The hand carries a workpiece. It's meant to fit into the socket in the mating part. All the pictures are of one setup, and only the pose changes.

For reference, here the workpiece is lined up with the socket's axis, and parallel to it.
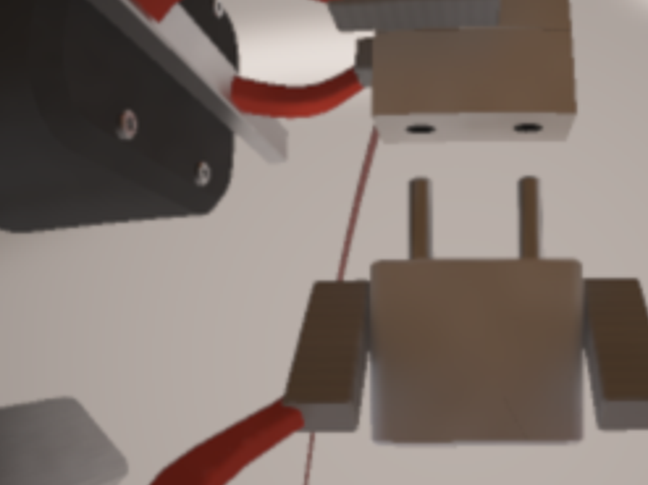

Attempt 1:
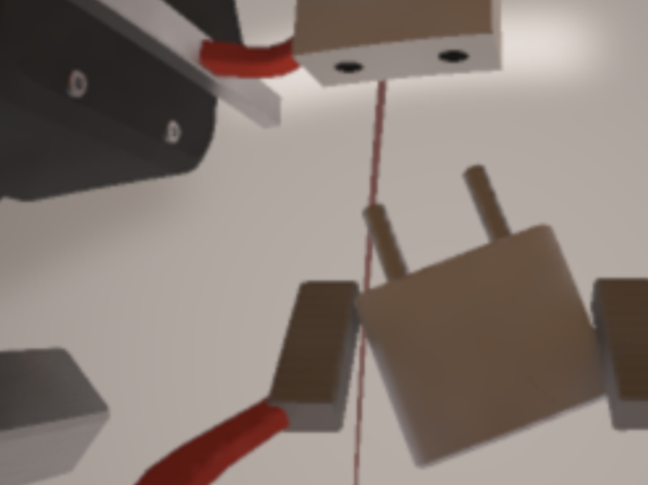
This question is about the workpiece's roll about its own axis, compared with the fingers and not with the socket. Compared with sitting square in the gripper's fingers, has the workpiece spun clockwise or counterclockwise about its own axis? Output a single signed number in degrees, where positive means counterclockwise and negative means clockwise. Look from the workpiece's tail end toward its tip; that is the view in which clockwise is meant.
1
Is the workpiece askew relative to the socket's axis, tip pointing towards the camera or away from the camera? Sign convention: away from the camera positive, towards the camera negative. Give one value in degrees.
6
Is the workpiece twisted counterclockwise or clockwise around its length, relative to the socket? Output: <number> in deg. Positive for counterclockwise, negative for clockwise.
-8
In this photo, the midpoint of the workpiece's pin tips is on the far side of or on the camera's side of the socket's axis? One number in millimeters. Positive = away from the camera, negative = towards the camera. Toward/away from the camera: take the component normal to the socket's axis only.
6

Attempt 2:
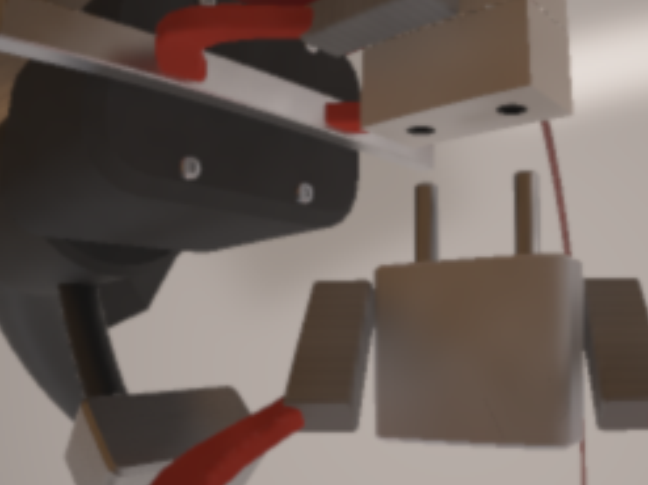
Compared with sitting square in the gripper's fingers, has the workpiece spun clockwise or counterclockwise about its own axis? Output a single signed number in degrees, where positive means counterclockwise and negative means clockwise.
24
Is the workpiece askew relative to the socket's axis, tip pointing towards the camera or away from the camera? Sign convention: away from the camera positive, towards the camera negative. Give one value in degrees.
0
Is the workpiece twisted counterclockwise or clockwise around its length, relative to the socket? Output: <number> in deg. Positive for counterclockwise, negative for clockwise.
-9
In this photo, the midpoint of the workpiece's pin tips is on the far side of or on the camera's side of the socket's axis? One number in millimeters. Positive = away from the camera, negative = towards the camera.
2

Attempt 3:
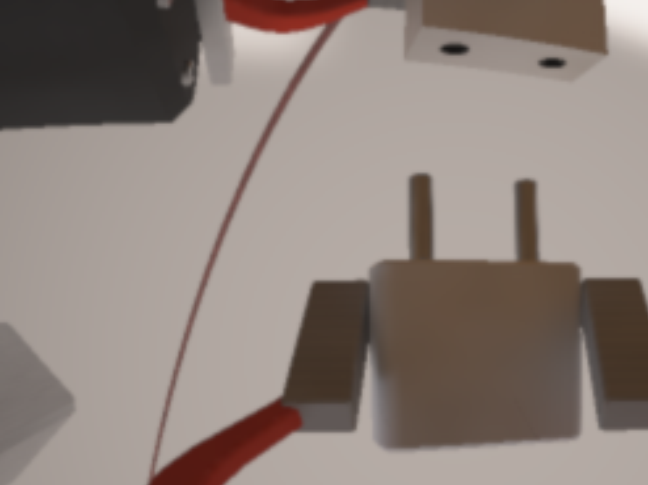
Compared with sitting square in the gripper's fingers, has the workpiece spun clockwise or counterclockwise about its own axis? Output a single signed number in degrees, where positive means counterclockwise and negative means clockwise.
-17
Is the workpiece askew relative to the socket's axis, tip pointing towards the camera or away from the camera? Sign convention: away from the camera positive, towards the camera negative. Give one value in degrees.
-1
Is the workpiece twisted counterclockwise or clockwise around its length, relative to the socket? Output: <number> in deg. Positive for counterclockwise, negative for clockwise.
0
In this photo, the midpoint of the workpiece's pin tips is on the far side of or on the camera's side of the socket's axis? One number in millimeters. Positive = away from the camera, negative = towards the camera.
-2

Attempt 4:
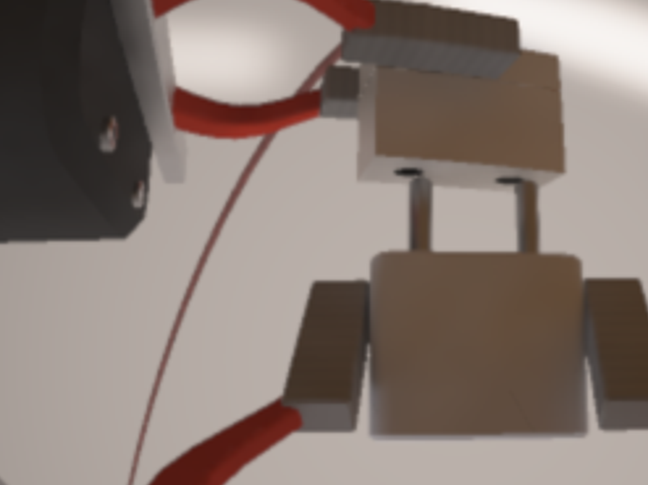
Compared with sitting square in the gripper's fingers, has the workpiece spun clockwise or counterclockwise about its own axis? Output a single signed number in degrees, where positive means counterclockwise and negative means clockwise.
-6
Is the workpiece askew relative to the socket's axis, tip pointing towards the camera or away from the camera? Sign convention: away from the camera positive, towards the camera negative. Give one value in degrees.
7
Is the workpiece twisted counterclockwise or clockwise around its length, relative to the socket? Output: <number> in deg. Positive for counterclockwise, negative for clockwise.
15
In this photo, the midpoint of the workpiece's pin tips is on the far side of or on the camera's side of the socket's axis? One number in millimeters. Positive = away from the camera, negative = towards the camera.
0

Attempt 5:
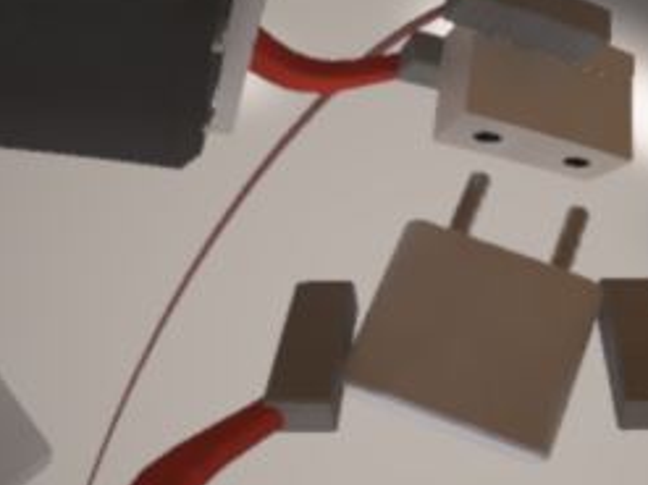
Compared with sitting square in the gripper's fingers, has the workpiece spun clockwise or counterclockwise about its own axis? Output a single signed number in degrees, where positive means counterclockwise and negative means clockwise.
-3
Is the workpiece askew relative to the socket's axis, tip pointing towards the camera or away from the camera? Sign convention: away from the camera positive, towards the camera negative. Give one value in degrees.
12
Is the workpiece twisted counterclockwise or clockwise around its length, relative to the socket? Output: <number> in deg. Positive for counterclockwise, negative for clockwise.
24
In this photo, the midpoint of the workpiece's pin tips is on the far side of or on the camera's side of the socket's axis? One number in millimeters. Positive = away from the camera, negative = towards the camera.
0

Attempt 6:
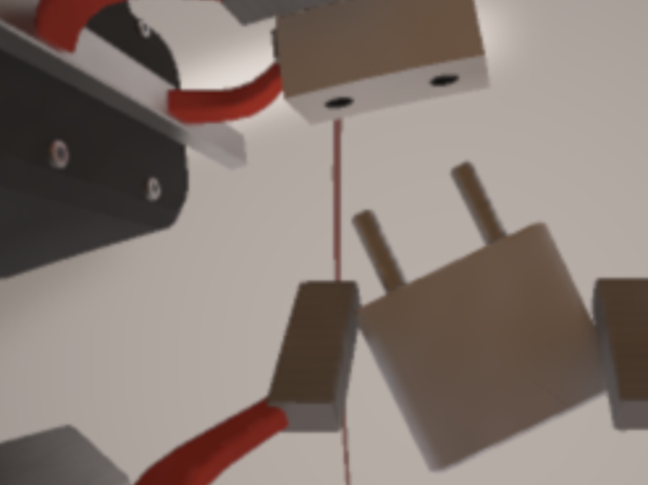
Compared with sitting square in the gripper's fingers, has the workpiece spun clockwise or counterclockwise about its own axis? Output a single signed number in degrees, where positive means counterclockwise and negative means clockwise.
-1
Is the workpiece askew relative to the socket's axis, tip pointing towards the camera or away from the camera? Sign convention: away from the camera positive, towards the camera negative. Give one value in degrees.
-1
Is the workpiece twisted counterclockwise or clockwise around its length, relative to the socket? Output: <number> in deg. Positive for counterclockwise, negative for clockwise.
-4
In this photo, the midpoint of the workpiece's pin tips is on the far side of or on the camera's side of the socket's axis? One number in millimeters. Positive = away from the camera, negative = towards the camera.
2
